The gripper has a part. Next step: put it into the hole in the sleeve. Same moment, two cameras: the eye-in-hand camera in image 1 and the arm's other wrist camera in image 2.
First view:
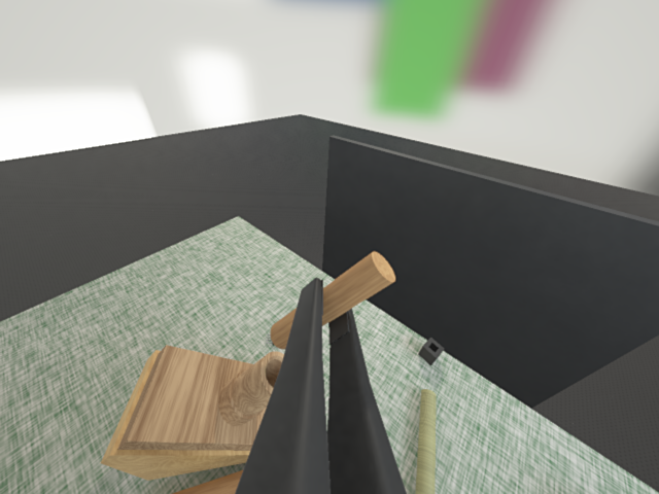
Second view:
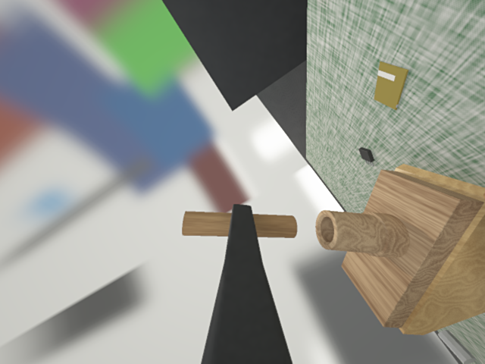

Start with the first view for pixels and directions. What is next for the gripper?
Tilt the part's tail end 3° up in the image and 3° away from the camera, pivoting on its tip. Shift the part 2.1 cm down in the image and 0.1 cm toward the camera. Then push it straight in.
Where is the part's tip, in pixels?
(281, 335)
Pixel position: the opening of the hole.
(278, 372)
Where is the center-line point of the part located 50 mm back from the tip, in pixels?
(324, 306)
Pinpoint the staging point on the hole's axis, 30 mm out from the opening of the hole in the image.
(303, 355)
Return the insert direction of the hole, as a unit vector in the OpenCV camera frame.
[-0.68, 0.64, 0.37]
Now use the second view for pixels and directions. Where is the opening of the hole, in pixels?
(325, 228)
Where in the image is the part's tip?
(292, 226)
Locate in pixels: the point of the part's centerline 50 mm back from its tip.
(241, 224)
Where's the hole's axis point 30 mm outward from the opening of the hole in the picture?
(290, 225)
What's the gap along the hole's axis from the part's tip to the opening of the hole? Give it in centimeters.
2.0 cm
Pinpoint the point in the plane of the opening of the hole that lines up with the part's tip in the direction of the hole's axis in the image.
(312, 228)
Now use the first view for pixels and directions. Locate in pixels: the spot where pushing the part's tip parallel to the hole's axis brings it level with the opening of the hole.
(266, 347)
